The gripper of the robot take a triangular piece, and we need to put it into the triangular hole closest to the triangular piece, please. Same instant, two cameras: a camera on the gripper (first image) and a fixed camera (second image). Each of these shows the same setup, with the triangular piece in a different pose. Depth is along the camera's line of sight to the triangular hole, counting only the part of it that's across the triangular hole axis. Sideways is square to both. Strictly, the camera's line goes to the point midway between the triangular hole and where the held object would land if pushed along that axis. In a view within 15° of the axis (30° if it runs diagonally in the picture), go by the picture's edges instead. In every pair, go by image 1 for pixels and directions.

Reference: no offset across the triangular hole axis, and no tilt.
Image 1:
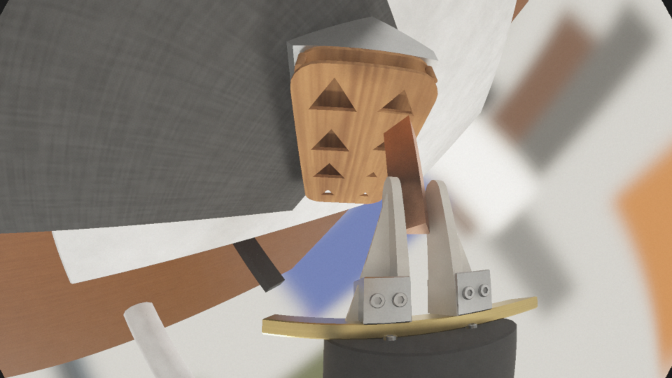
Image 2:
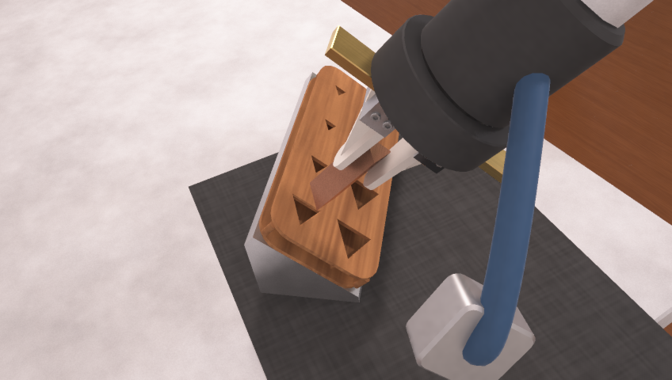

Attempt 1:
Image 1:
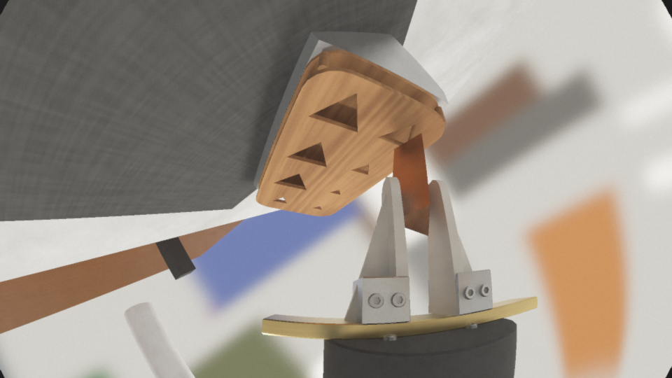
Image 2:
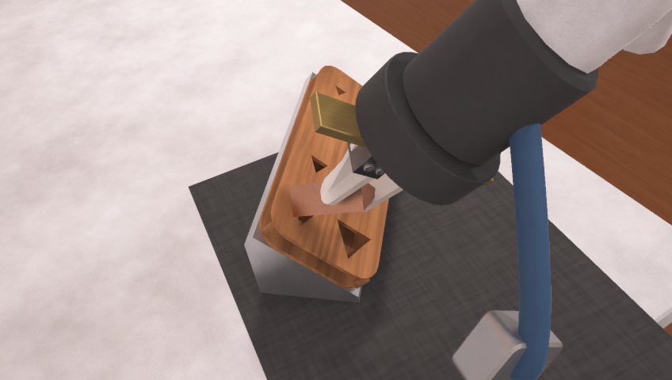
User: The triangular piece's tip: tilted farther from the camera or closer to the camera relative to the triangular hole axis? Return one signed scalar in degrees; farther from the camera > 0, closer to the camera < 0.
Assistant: 24
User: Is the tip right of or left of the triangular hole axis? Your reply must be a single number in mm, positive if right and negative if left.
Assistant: 6.5
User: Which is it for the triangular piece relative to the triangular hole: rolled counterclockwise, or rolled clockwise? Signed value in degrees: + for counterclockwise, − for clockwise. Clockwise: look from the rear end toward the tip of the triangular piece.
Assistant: 13
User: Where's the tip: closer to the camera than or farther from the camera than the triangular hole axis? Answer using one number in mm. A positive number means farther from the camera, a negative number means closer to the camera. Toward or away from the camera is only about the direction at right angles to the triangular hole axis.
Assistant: 6.2
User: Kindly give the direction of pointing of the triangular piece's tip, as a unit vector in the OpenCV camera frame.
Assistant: [0.23, -0.67, 0.71]

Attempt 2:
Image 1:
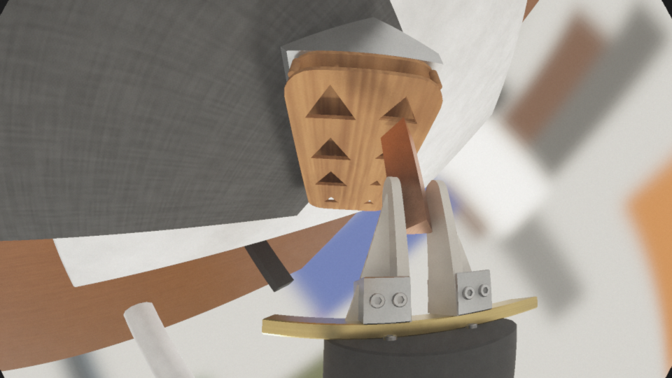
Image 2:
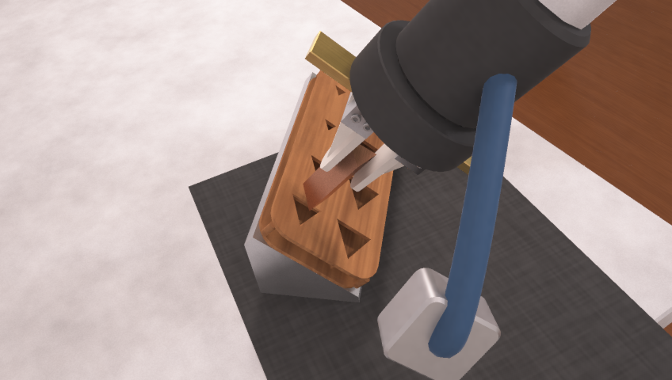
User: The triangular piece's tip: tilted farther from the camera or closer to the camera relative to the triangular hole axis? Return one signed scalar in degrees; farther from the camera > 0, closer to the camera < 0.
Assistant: 3
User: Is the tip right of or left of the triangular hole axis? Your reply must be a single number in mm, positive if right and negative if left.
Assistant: -2.1
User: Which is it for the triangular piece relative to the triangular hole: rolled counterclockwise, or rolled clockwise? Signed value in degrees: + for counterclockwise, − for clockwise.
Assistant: 0
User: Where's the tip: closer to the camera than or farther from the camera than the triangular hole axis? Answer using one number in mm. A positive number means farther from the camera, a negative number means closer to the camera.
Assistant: 6.4
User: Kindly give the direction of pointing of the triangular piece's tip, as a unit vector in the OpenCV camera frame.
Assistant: [-0.01, -0.88, 0.48]

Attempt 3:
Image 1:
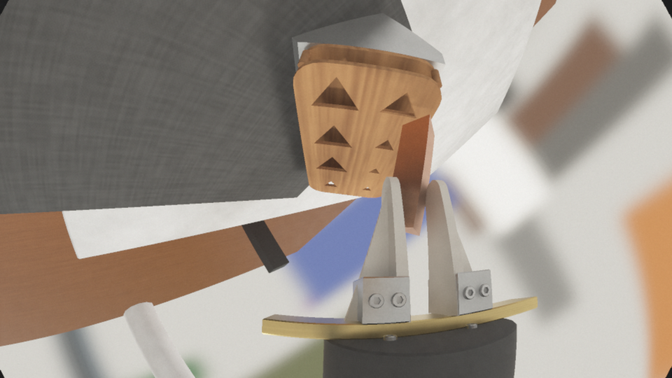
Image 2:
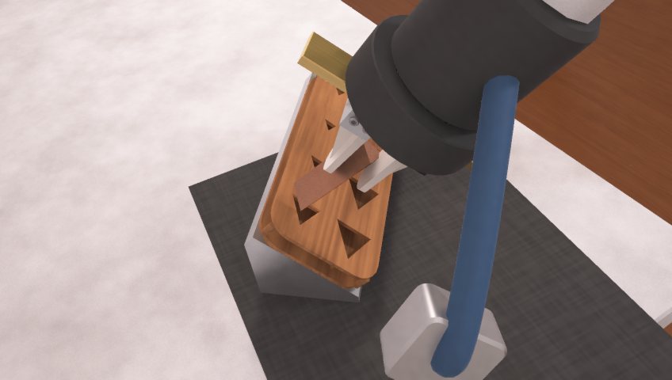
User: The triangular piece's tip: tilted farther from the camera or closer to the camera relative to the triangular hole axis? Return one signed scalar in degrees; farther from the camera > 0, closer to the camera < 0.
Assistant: -3
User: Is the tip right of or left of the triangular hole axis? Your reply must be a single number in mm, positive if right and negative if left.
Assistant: 11.6
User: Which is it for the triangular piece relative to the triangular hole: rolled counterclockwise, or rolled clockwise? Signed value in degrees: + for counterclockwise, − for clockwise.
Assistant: -1
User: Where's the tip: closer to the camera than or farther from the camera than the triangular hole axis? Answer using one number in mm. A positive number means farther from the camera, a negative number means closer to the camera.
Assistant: -2.6
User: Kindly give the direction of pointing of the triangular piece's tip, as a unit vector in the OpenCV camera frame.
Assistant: [0.27, -0.93, 0.25]
